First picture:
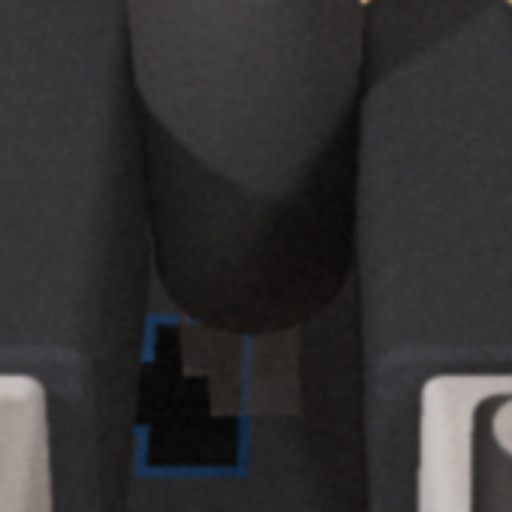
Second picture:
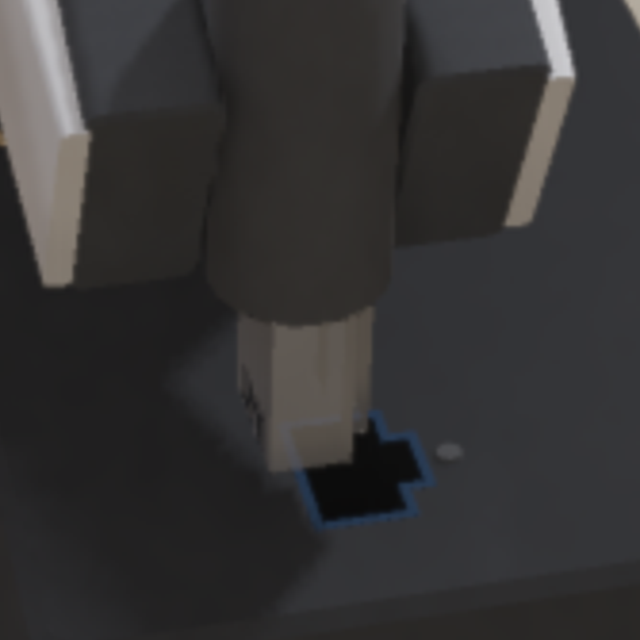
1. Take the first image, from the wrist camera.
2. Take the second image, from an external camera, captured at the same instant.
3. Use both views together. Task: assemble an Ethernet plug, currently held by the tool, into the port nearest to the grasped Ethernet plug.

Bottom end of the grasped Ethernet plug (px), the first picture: [256, 346]
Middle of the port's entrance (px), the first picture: [195, 393]
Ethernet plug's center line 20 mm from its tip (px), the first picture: [252, 207]
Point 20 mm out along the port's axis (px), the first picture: [185, 263]
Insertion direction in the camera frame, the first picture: [0.00, 0.69, 0.72]
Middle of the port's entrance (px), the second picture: [347, 469]
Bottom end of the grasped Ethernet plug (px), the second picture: [293, 423]
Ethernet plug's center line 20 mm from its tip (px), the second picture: [299, 220]
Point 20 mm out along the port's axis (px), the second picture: [356, 271]
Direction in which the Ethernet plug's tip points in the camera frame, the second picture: [-0.07, 0.86, 0.50]
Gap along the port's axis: 0.0062 m
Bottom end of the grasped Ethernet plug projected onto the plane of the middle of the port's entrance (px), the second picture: [291, 484]
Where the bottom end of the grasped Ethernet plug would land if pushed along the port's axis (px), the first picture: [257, 384]
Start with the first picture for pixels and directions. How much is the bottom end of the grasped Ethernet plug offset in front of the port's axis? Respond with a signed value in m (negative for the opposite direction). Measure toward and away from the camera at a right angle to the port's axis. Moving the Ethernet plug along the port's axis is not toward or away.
-0.0004
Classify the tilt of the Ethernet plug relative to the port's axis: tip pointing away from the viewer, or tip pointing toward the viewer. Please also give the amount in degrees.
0 deg
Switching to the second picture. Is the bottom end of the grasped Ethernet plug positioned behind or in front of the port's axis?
In front
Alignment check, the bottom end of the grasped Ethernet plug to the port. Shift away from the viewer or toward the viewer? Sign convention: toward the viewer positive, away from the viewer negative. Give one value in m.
-0.0020
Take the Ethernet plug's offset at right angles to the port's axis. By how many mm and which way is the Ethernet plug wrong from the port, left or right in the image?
4.5 mm left
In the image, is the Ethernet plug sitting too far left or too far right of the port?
Left
